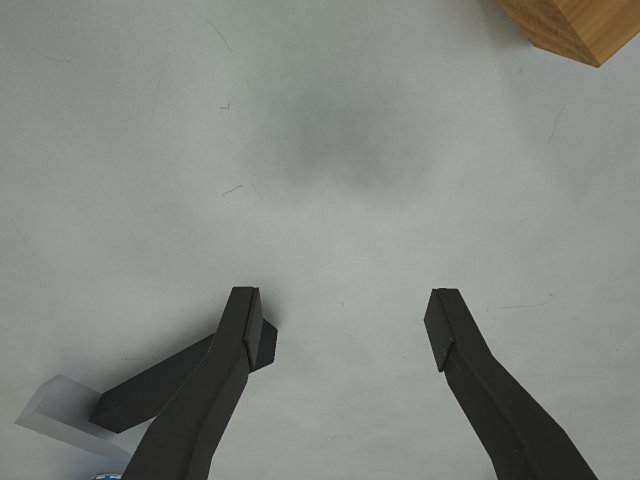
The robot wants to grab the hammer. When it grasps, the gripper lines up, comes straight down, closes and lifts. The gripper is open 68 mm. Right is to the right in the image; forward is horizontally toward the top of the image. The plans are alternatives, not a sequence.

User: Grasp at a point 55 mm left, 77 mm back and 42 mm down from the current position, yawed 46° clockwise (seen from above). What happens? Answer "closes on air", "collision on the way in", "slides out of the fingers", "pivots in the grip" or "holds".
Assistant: pivots in the grip

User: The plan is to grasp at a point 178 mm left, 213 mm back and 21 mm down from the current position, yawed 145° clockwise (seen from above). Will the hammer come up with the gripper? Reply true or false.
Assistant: false

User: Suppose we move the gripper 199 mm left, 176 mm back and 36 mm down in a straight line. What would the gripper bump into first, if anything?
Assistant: The hammer
